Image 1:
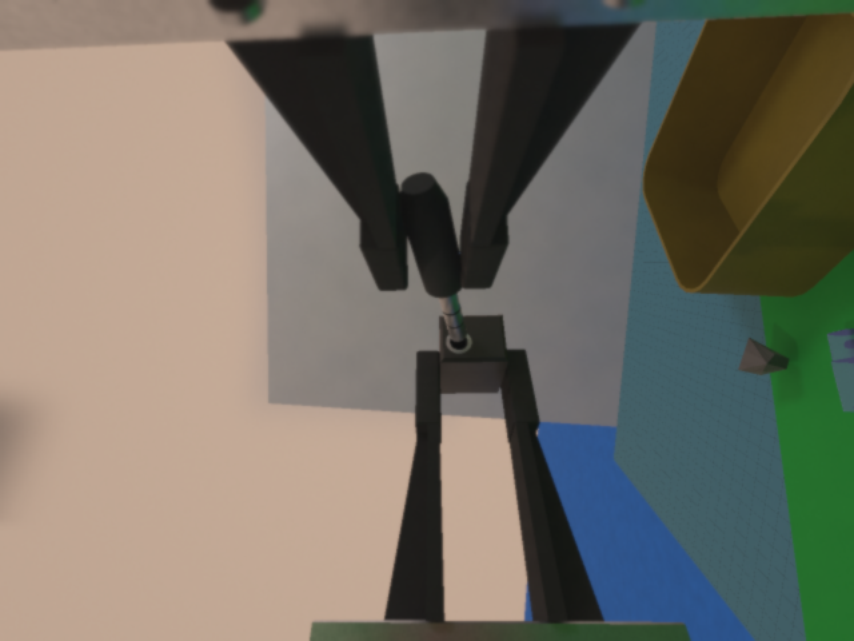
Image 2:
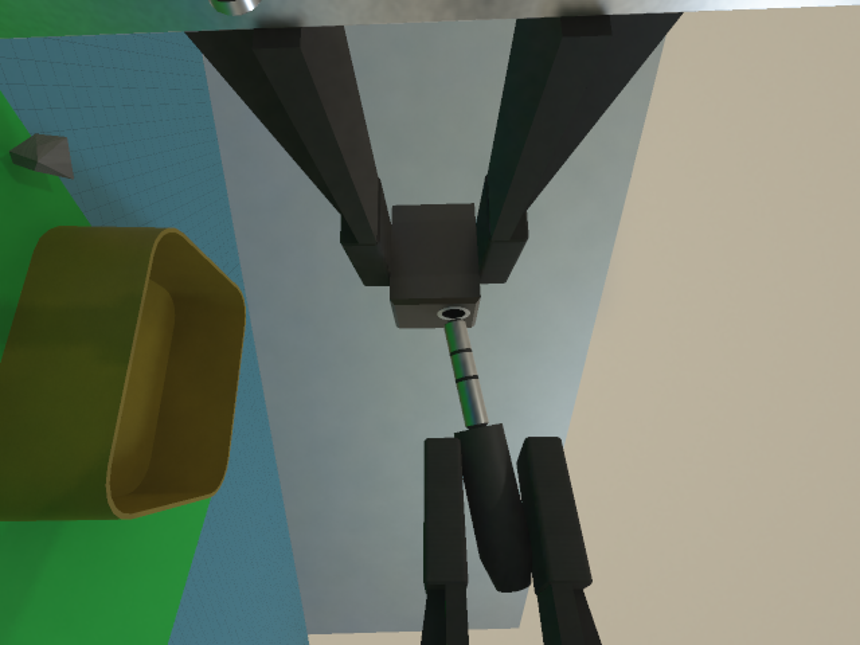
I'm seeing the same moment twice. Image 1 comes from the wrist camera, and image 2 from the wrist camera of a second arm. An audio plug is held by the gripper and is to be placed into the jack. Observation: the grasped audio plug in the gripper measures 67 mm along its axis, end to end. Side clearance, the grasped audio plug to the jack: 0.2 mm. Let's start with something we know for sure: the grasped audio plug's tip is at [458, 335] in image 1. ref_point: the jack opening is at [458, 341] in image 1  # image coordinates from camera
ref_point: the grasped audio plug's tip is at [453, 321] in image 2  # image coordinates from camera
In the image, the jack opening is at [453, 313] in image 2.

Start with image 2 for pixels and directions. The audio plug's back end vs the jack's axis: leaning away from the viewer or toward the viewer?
Away
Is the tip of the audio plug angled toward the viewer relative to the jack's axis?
Yes
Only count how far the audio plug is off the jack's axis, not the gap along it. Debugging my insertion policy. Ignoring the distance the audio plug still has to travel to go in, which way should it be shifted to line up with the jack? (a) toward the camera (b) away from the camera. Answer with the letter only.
a
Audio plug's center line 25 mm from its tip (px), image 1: [447, 292]
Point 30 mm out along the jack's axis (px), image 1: [462, 296]
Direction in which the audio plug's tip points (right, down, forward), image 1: [0.22, 0.60, 0.77]
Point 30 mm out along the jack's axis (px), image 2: [457, 421]
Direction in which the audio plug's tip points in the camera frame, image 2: [-0.19, -0.93, 0.30]
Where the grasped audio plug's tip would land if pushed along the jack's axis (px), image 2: [453, 316]
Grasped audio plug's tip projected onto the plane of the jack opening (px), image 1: [458, 337]
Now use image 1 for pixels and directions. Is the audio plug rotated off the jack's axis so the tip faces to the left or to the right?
Right
